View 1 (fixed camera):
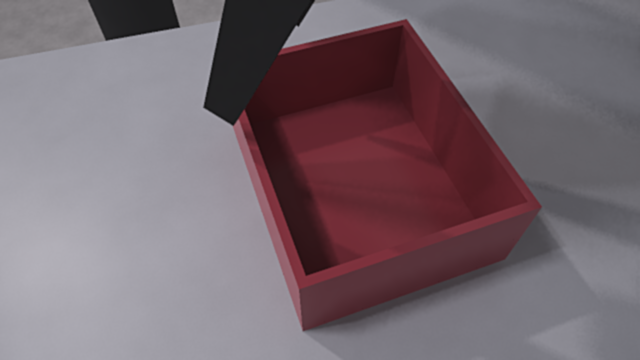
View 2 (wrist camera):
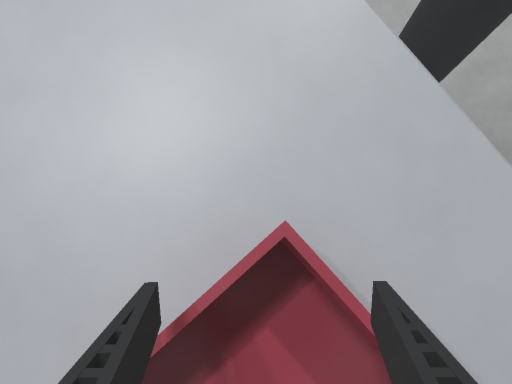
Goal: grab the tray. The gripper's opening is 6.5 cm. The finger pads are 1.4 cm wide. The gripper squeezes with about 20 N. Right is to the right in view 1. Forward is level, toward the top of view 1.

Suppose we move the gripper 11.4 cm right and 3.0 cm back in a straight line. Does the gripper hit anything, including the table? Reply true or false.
false
